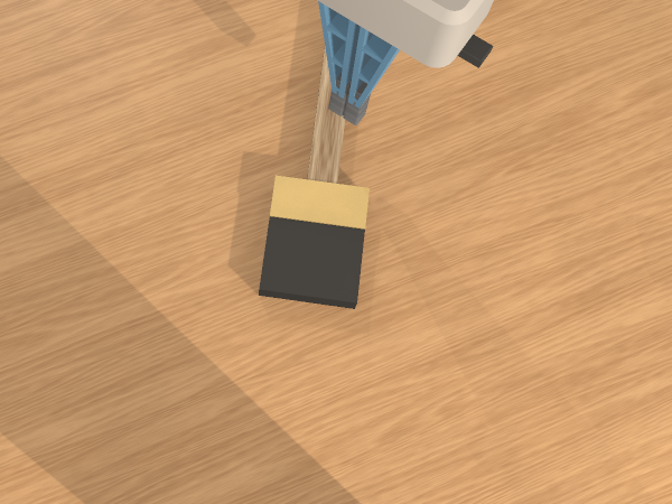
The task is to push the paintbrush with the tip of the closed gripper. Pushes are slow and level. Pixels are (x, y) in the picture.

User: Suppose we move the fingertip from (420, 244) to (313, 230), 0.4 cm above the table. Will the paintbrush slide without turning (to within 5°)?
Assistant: No.

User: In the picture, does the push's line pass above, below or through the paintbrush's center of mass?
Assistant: Below it

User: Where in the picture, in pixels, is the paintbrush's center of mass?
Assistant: (322, 182)

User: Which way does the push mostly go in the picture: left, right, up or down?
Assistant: left
